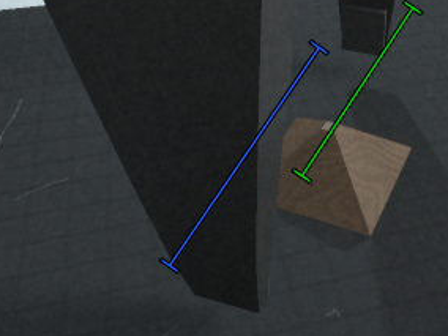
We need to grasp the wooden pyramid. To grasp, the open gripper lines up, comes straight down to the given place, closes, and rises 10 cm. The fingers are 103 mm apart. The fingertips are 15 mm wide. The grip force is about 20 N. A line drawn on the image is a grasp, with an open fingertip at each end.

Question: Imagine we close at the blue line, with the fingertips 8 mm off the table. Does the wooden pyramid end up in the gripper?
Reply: No.
